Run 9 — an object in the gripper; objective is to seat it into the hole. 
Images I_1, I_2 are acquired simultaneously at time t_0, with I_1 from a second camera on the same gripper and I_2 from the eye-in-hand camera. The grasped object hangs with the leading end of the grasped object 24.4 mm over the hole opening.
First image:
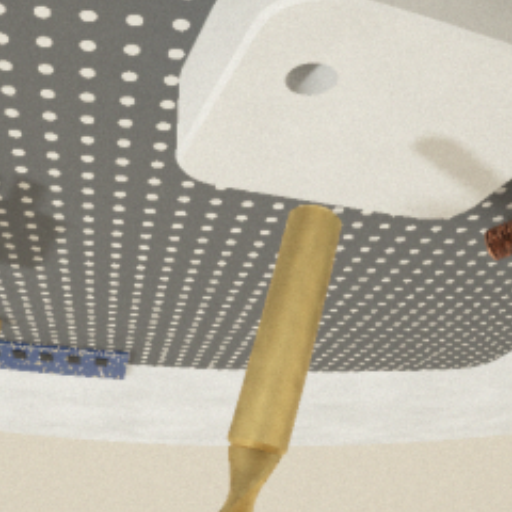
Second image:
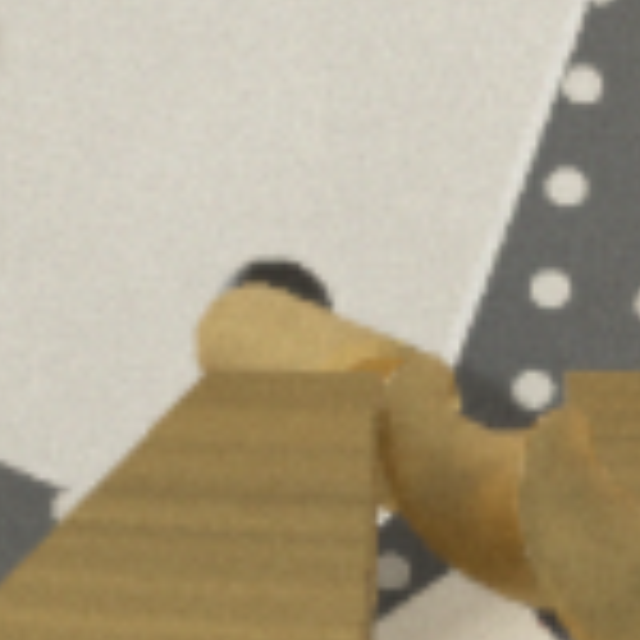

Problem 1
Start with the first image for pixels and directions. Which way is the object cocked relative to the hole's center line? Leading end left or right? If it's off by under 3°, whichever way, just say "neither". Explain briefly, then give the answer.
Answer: Leading end at [316, 215]
30 mm back along its center line: [264, 417]
If it were straight, that would be at [328, 424]
The difference has a component of 63.4 px left
At about 7.9 px/mm, that's 63.4 / 7.9 = 8.0 mm
Its tail end leans asin(8.0 / 30) = 15° that way, so its leading end points right
Answer: Right

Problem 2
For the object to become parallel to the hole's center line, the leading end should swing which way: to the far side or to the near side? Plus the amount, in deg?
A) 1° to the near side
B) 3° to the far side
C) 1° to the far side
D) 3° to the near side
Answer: D

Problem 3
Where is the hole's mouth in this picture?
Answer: [311, 79]

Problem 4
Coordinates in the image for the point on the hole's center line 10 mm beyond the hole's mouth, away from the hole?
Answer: [316, 131]

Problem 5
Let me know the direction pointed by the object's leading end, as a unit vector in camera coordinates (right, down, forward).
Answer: [0.27, -0.80, 0.54]

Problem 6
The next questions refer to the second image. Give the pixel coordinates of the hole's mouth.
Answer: [274, 314]

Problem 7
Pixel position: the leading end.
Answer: [254, 343]

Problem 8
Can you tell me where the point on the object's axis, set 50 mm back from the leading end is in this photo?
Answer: [475, 469]

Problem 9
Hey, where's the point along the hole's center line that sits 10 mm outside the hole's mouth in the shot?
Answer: [260, 325]

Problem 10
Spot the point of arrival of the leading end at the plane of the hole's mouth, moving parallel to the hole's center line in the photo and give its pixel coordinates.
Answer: [287, 315]

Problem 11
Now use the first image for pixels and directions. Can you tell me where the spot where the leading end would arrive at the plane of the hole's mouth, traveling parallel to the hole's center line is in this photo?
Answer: [305, 79]

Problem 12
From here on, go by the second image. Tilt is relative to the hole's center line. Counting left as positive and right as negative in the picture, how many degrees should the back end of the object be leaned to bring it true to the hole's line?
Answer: 16°

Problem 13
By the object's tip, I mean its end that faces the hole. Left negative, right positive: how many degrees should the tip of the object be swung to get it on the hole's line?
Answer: 16°

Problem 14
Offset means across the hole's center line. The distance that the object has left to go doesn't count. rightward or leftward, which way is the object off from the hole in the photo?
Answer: rightward
